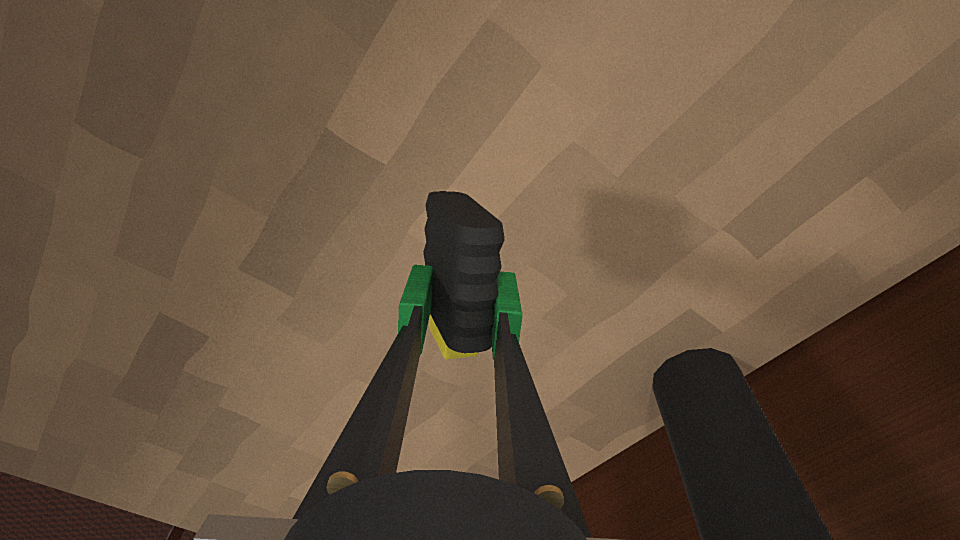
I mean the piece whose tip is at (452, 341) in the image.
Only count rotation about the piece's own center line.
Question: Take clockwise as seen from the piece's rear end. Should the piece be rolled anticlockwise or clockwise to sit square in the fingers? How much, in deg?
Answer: 19 degrees clockwise
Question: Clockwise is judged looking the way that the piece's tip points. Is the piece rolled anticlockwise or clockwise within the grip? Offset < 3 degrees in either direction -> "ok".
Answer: anticlockwise
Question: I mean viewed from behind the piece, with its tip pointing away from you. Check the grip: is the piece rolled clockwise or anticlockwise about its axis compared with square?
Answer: anticlockwise
